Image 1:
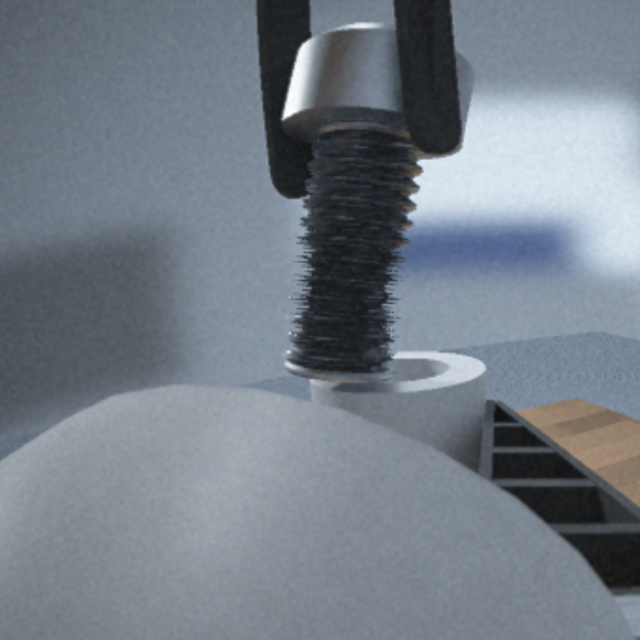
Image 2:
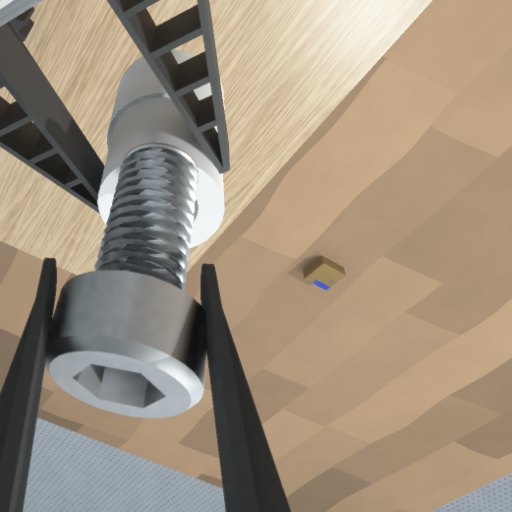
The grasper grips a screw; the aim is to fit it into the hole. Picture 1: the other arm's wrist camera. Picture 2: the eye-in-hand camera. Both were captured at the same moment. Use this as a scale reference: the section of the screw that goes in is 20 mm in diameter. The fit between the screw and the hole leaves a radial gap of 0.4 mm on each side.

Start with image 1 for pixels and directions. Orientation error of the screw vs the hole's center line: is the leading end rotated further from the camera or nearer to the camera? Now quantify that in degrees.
4° nearer
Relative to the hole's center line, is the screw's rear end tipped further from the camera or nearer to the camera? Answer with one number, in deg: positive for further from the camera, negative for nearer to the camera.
4
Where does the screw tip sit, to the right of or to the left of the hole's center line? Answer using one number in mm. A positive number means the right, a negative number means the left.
-10.9
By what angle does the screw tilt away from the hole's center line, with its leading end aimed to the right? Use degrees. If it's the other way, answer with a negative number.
-10
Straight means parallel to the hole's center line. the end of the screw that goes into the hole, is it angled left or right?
left
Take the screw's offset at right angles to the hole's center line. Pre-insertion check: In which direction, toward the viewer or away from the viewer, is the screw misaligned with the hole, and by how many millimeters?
Toward the viewer, 10.9 mm
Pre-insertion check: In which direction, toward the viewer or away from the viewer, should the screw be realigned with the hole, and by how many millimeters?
Away from the viewer, 10.9 mm
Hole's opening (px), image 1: (397, 369)
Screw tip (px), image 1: (338, 372)
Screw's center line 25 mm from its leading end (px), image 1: (356, 227)
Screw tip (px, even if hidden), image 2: (160, 168)
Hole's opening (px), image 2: (159, 207)
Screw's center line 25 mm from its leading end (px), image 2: (144, 248)
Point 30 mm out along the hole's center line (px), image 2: (152, 292)
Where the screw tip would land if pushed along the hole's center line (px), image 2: (160, 161)
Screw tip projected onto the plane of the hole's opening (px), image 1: (339, 388)
